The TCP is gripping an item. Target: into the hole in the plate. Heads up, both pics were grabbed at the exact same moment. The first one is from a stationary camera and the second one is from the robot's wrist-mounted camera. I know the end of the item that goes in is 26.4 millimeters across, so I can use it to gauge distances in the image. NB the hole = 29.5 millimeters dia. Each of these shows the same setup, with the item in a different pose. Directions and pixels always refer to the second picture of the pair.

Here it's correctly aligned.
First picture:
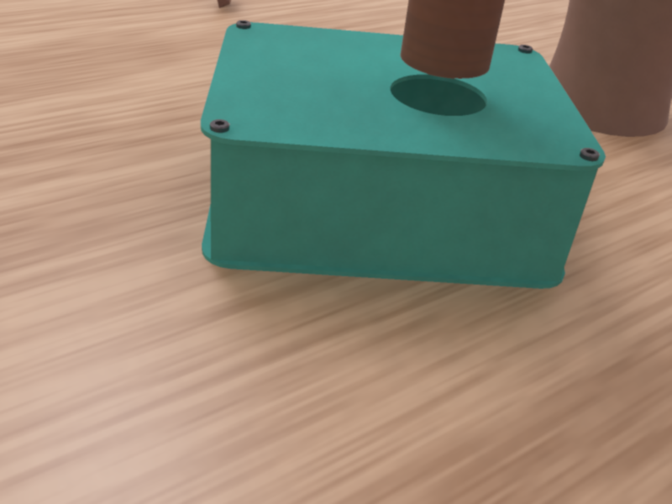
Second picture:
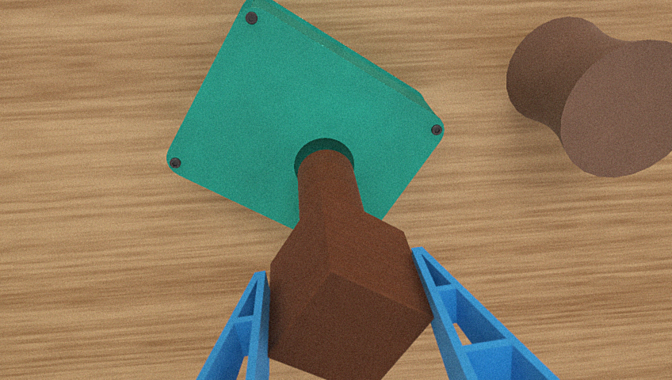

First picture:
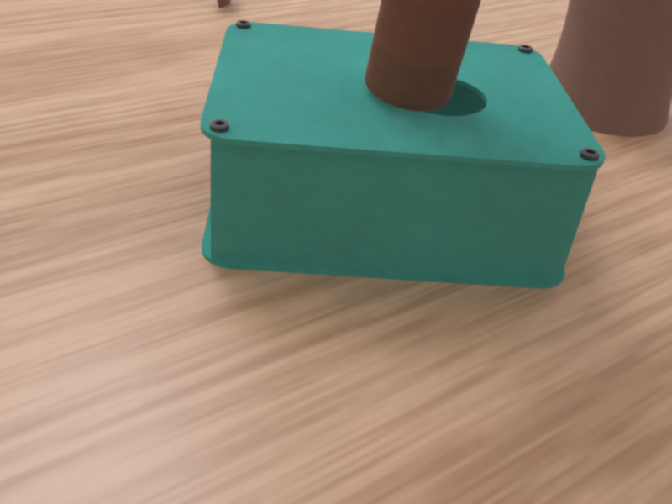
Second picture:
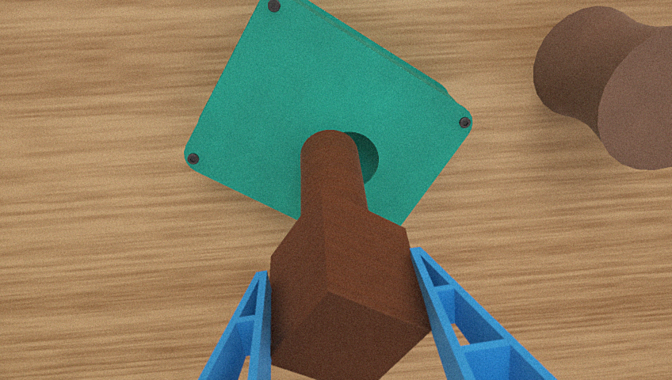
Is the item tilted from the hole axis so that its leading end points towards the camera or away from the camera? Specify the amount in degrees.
towards, 9°

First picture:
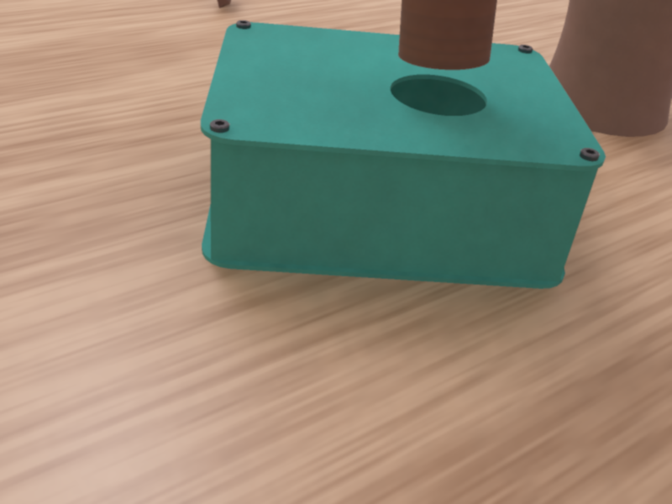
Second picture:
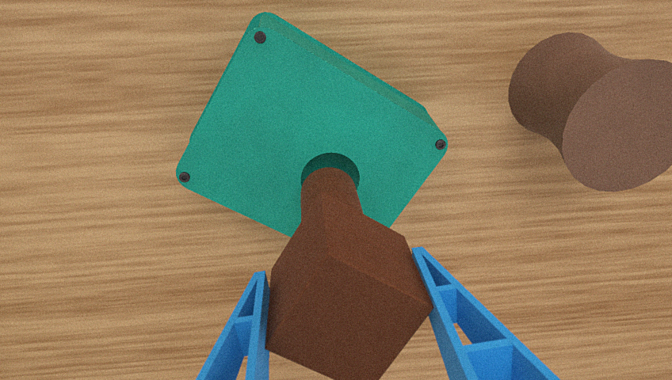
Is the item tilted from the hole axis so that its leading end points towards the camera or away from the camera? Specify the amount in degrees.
away, 7°

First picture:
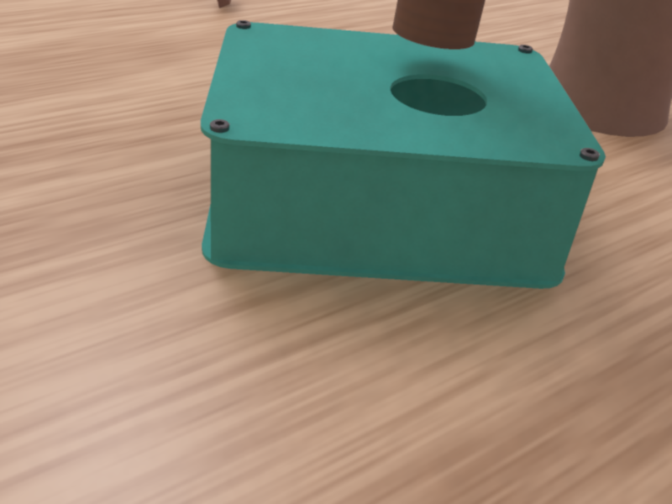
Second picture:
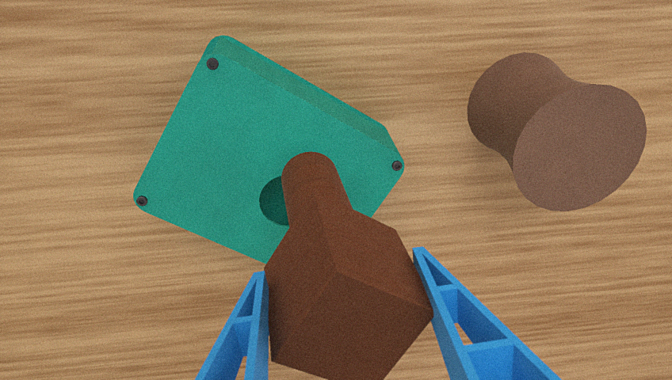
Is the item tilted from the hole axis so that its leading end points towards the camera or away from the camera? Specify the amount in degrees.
0°
